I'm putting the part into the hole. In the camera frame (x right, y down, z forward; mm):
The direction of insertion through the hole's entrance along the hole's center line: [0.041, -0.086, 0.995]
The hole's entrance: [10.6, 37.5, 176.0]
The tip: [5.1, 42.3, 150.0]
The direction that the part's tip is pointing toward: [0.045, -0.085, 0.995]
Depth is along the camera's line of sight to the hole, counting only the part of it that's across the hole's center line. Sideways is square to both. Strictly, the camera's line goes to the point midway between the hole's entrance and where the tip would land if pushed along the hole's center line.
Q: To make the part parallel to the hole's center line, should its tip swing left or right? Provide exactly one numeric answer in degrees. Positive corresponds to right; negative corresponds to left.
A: 0
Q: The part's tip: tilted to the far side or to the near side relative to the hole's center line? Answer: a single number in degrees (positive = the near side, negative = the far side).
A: 0
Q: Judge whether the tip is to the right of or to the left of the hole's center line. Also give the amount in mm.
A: Left, 4.6 mm
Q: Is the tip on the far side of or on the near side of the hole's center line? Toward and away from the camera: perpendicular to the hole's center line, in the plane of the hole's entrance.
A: Far side
